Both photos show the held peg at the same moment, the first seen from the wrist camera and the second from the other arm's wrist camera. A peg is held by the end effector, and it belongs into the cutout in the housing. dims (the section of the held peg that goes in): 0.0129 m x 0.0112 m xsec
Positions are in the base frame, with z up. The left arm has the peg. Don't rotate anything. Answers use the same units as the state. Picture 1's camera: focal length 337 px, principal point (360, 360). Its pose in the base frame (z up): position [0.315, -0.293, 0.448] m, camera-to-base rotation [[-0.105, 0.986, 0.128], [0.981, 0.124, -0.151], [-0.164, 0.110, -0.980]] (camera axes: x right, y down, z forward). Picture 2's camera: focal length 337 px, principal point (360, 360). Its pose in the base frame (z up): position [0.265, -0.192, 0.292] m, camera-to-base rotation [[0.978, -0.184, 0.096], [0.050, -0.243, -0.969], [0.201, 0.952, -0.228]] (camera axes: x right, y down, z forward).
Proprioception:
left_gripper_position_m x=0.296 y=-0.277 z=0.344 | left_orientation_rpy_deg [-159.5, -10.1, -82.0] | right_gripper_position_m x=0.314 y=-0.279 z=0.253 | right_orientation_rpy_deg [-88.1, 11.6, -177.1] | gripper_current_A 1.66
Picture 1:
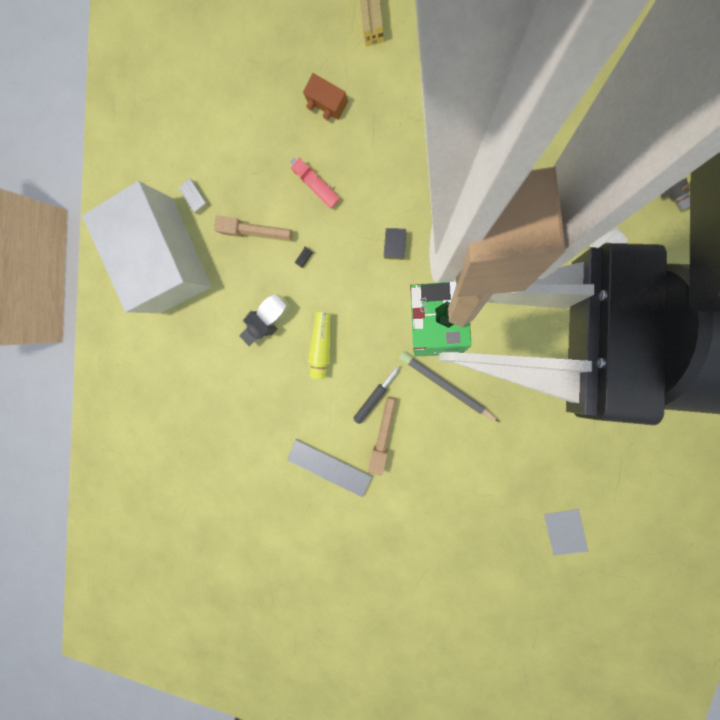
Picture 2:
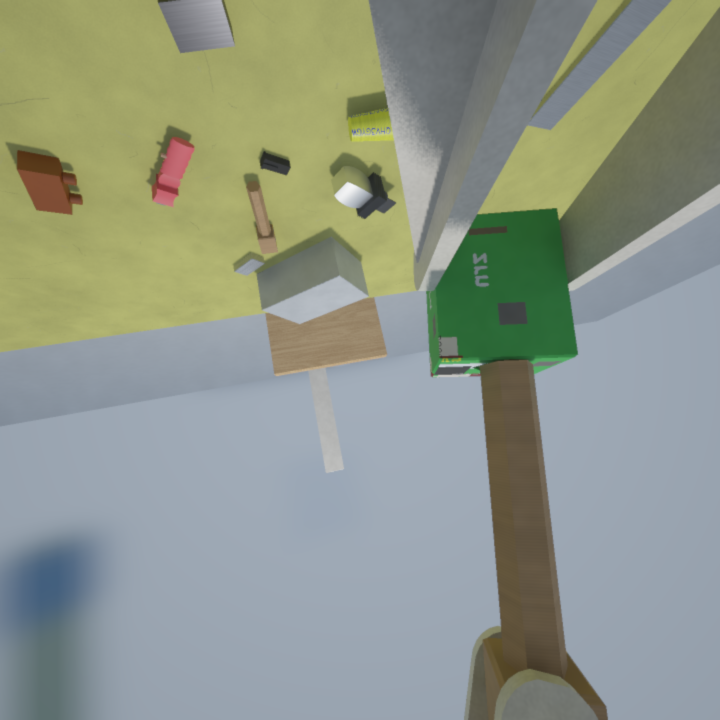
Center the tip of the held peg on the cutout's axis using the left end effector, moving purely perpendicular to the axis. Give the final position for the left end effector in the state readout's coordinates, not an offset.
x=0.297 y=-0.283 z=0.344
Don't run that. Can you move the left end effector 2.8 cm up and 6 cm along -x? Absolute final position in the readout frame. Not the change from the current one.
x=0.236 y=-0.277 z=0.372
